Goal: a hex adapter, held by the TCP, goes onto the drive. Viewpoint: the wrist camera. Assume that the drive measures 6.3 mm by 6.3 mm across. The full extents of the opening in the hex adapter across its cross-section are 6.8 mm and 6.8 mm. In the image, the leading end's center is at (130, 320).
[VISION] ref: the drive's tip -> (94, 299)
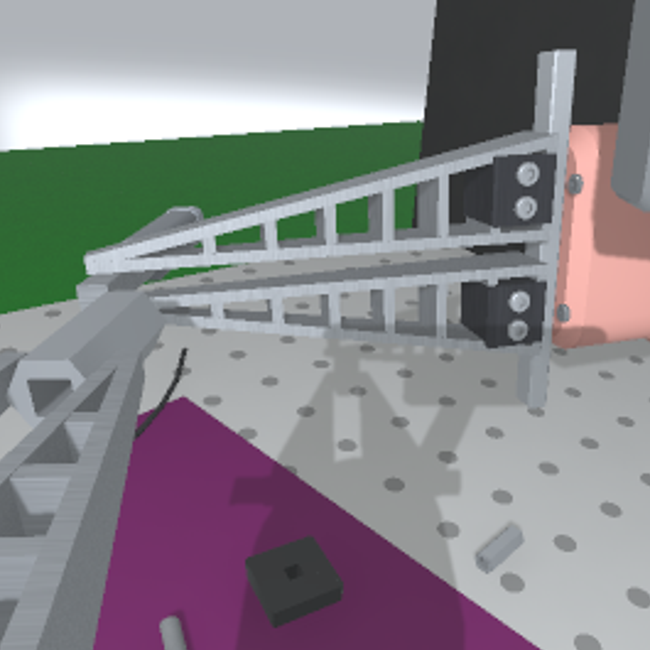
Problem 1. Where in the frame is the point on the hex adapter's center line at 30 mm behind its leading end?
(68, 383)

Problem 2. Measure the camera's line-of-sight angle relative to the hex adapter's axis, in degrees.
28.1 degrees

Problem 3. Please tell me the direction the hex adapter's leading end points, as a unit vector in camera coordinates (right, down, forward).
[-0.02, -0.41, 0.91]

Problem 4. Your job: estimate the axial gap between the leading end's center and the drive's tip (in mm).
4 mm

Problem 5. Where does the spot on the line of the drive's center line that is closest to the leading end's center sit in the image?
(87, 305)

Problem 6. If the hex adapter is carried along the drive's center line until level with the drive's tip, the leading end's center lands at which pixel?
(136, 314)

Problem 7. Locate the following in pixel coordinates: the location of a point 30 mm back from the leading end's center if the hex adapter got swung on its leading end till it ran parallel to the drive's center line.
(75, 379)

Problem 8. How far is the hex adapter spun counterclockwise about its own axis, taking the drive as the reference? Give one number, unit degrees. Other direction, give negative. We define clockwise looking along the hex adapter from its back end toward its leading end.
-0.8

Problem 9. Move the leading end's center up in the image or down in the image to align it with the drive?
up

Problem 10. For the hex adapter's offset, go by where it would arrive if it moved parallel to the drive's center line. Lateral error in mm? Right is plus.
8 mm

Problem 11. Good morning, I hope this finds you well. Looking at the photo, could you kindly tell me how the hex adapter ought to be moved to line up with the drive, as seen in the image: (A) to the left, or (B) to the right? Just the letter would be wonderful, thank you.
A

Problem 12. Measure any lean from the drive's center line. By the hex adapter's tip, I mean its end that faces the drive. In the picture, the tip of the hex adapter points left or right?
right

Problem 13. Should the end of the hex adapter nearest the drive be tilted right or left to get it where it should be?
left

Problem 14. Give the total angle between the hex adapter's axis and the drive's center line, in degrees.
2.8 degrees

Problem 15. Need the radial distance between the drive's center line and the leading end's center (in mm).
9 mm
